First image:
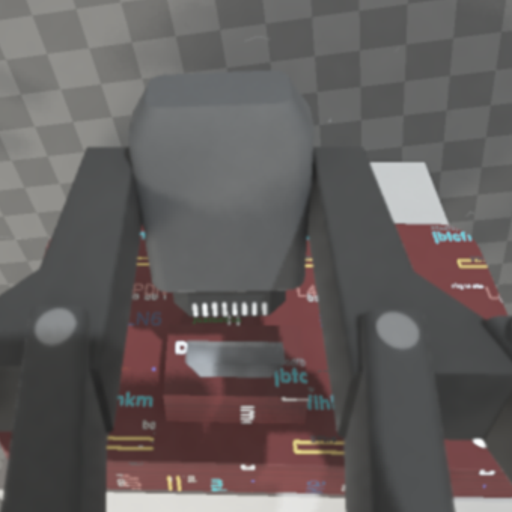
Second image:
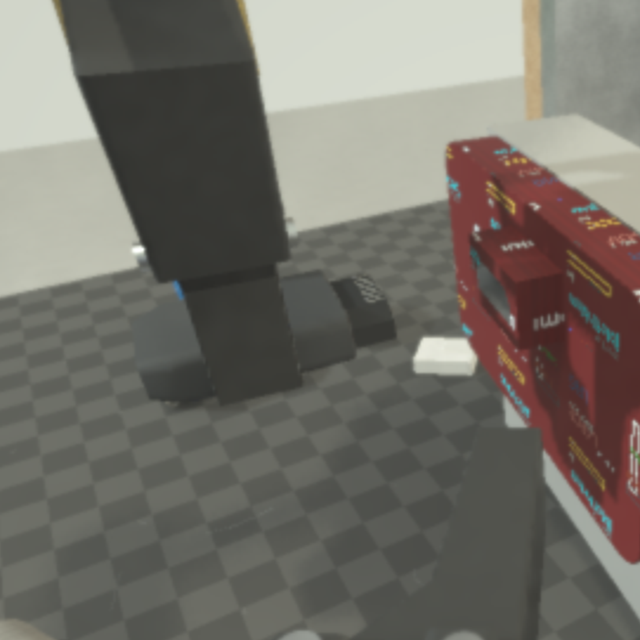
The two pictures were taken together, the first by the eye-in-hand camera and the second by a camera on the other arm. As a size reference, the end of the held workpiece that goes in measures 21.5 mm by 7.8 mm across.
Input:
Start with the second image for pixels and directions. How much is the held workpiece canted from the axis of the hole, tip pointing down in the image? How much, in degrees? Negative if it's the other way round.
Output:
-2
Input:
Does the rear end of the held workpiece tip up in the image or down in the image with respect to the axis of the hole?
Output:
Down
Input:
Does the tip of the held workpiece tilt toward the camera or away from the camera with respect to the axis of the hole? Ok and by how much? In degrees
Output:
Away, 1°
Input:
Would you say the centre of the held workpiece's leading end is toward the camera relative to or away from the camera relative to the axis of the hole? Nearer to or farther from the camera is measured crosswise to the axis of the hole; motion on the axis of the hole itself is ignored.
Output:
Toward
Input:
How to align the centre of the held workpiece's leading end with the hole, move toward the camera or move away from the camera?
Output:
Away
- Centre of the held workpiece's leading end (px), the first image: [229, 299]
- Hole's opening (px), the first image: [234, 358]
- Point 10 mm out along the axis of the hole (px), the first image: [235, 333]
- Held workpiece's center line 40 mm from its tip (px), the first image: [220, 137]
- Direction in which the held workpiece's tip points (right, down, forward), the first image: [0.07, 0.80, 0.60]
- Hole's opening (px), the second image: [492, 289]
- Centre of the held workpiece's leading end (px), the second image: [380, 301]
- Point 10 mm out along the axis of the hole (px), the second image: [452, 298]
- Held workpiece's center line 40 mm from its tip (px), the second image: [189, 348]
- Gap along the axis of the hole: 26.9 mm
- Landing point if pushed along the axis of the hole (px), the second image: [493, 278]
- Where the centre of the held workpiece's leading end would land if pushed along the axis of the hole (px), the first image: [229, 373]
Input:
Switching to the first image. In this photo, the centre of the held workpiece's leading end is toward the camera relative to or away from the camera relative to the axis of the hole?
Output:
Toward
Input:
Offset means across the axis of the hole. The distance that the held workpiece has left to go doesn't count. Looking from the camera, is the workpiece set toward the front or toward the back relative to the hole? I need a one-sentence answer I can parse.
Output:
It is set toward the front.
